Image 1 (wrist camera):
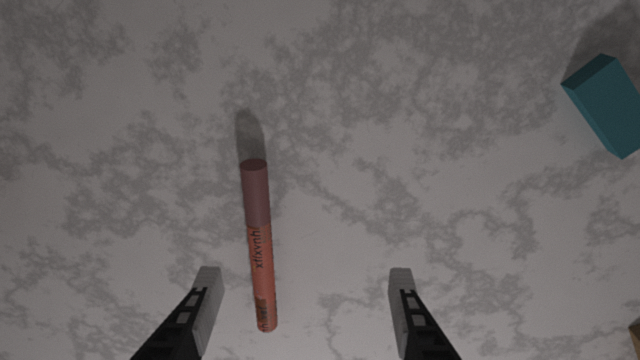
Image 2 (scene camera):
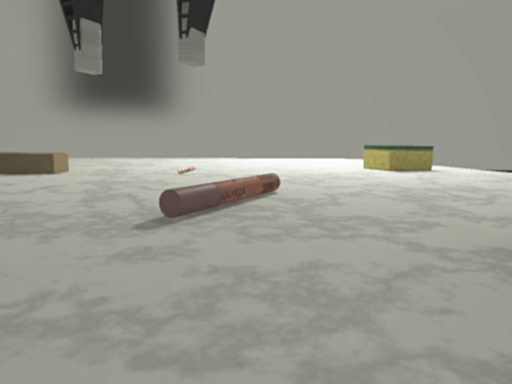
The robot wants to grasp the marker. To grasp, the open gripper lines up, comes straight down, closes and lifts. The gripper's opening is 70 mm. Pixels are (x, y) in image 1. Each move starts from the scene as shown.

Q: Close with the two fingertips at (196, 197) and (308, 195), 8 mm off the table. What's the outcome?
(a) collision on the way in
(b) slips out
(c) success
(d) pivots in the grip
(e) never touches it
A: c

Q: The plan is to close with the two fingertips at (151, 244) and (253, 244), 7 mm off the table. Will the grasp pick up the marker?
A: No.

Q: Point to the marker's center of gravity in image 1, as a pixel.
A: (261, 254)

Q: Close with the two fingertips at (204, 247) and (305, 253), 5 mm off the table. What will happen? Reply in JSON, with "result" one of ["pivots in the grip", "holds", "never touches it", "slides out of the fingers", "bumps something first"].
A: {"result": "holds"}

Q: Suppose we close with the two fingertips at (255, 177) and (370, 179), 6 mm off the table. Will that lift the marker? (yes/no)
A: no

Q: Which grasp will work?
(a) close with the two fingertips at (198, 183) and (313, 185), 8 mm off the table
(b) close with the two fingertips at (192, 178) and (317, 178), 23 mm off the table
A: (a)

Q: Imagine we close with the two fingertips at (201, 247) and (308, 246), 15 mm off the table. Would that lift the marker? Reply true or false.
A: false

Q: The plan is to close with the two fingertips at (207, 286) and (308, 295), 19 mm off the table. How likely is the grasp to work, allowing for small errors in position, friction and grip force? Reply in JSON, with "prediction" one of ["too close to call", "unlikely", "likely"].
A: {"prediction": "unlikely"}
